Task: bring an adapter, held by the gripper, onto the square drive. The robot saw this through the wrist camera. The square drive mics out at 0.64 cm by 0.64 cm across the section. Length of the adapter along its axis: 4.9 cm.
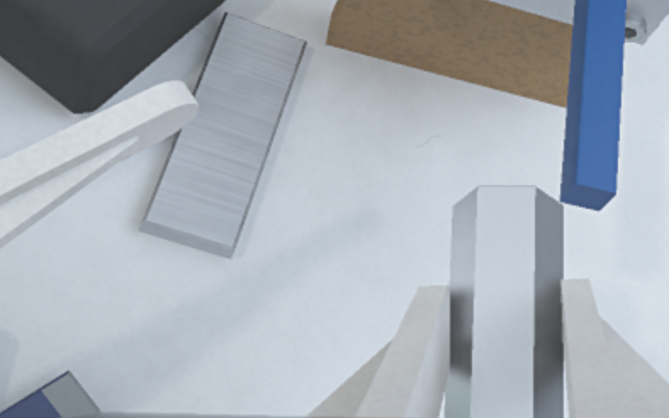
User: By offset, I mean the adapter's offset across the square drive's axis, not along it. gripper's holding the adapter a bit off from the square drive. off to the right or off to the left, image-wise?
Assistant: to the left

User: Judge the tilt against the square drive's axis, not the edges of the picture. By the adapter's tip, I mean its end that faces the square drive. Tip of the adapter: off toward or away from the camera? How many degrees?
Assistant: Toward, 3°

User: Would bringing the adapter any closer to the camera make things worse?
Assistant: Yes

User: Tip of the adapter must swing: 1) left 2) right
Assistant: 2

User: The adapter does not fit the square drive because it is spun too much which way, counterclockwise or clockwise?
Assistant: counterclockwise

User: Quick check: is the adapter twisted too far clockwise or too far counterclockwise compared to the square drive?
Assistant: counterclockwise
